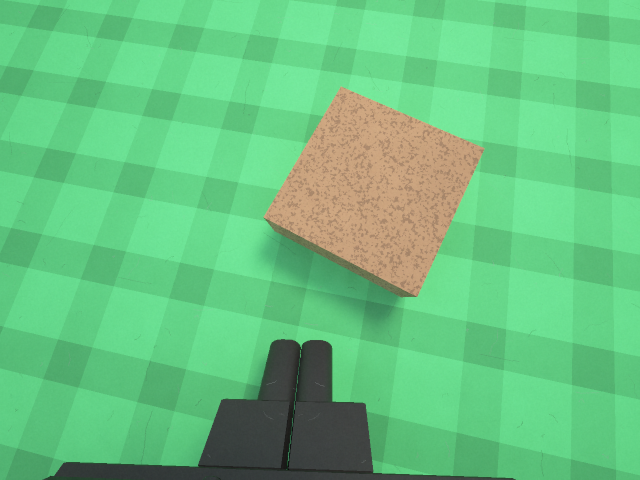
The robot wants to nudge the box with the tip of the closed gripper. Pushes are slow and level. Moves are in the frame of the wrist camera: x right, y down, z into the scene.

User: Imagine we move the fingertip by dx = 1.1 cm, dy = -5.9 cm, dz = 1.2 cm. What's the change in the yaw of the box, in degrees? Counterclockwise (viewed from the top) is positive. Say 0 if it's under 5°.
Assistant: -9
